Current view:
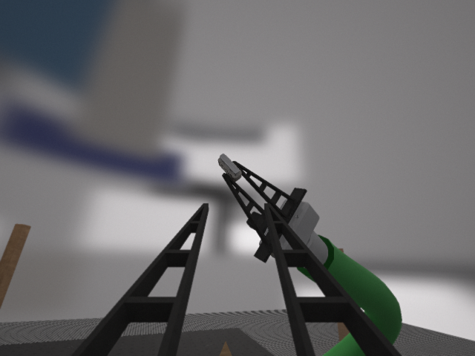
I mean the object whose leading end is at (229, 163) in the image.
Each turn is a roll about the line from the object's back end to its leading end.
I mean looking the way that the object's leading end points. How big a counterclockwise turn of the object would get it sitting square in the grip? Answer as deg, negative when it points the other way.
-16
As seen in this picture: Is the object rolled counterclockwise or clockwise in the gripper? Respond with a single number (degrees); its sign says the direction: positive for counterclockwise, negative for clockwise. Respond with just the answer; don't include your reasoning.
-16
